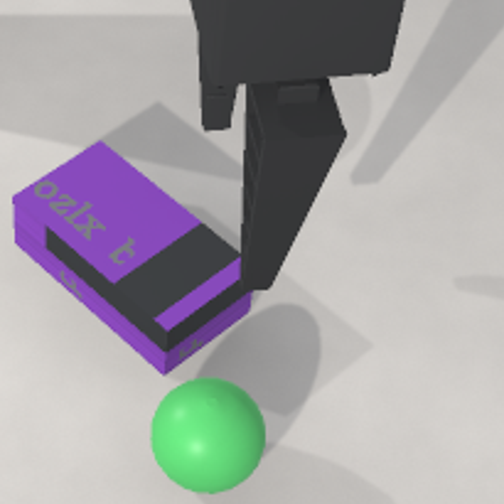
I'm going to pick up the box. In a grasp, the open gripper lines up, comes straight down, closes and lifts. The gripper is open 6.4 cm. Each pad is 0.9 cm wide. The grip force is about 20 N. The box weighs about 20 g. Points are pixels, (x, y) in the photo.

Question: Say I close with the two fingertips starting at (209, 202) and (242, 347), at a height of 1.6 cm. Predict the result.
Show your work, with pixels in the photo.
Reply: Way in: clear.
The fingers overlap it by 0.9 cm from their tips.
They meet a corner or a slope.
That's too steep for friction to hold.
Answer: It slips out as the fingers close.
